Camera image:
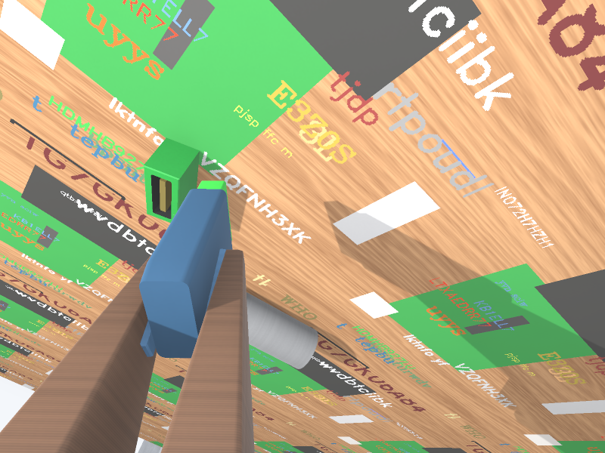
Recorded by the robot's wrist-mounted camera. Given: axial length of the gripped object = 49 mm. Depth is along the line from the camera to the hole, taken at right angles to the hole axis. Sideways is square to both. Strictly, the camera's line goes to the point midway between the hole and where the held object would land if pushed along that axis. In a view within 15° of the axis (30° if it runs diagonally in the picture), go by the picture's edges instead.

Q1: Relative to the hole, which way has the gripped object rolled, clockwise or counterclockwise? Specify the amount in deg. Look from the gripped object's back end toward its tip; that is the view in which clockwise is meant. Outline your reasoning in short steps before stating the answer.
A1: Across its tip, its midline runs from x=205, y=212 to x=229, y=212
Matched to the hole, that would run from x=205, y=208 to x=229, y=215
So it's rolled about 18° counterclockwise
So: Counterclockwise, 18°
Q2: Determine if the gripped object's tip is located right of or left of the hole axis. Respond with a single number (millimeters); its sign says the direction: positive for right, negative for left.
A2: 18.6
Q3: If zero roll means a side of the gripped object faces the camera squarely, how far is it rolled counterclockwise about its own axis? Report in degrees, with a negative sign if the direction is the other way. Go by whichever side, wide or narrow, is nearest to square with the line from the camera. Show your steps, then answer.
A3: Across its tip, its midline runs from x=205, y=212 to x=229, y=212
Square to the camera, that would run from x=205, y=207 to x=228, y=216
So it's rolled about 25° counterclockwise
So: 25
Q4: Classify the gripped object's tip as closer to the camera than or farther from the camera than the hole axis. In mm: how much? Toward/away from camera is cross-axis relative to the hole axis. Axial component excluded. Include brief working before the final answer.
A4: Tip at x=217, y=212, hole at x=161, y=198
Gap along the axis ≈ 13.7 mm
Pushed straight in, it lands at x=232, y=184
Its miss has a component of 48.6 px closer to the camera
Scale that way ≈ 1.67 px/mm
Offset = 48.6 / 1.67 = 29.1 mm
So: Closer, 29.1 mm
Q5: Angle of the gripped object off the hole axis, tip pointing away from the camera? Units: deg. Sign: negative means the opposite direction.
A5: 21
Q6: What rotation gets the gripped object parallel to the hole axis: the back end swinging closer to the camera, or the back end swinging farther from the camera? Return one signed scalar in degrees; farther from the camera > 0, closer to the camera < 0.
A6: 21
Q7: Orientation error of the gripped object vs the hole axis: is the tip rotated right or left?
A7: Left
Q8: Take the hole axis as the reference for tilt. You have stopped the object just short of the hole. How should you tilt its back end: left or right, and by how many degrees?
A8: Left, 2°
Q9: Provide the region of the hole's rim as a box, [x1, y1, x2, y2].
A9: [150, 174, 171, 219]
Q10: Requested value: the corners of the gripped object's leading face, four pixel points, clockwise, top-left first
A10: x=200, y=180, x=225, y=180, x=232, y=241, x=209, y=240
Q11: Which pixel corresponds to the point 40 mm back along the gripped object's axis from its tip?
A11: x=183, y=294
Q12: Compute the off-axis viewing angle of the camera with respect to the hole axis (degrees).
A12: 55°
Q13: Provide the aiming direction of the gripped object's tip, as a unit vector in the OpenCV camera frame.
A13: [0.02, -0.52, 0.86]
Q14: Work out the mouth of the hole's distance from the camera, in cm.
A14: 16.2 cm
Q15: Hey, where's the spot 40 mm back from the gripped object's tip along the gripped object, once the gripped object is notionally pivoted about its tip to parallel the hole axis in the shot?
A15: x=156, y=319
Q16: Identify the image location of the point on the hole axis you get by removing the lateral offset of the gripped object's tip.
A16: x=143, y=223
